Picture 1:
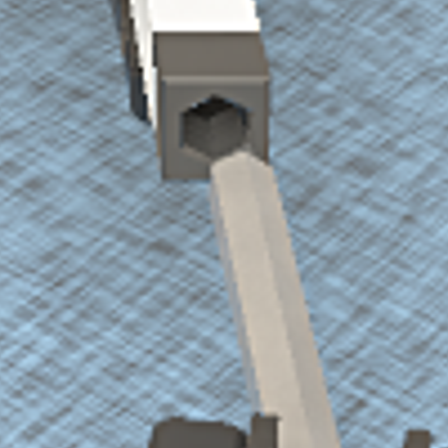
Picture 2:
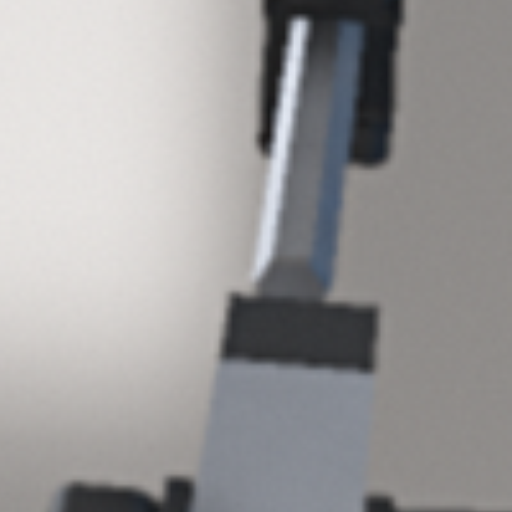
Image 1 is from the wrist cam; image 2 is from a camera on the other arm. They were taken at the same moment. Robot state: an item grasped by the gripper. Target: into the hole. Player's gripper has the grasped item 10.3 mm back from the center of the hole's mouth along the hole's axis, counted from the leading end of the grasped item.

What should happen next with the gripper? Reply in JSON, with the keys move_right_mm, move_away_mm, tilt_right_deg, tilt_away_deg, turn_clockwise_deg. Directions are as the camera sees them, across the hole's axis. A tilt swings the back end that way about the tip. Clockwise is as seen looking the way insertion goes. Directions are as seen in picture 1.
{"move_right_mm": -1.2, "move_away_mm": 1.2, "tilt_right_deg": 0, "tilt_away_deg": 0, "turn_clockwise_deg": -6}
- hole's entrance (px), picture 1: (216, 131)
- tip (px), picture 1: (239, 179)
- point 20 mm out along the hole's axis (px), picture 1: (242, 254)
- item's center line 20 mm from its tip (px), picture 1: (269, 310)
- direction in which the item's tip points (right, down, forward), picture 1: [-0.21, -0.72, 0.66]
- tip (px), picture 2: (292, 288)
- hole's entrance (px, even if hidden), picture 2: (301, 353)
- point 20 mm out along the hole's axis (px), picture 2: (318, 216)
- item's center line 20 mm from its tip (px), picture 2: (309, 162)
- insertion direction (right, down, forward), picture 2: [-0.04, 0.68, -0.74]
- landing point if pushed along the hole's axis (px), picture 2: (282, 361)
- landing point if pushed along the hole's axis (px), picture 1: (226, 118)
